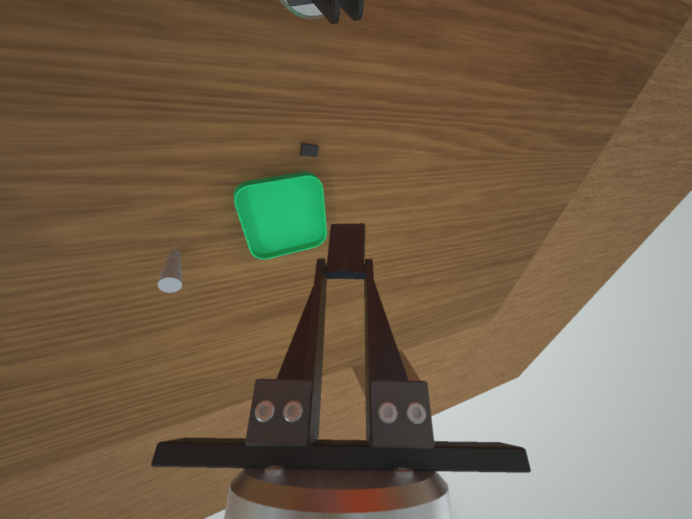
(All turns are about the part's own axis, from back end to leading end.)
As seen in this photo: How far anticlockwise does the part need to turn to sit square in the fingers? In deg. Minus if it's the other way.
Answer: -6
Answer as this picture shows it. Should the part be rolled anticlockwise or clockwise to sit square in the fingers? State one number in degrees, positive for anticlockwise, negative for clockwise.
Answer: -6
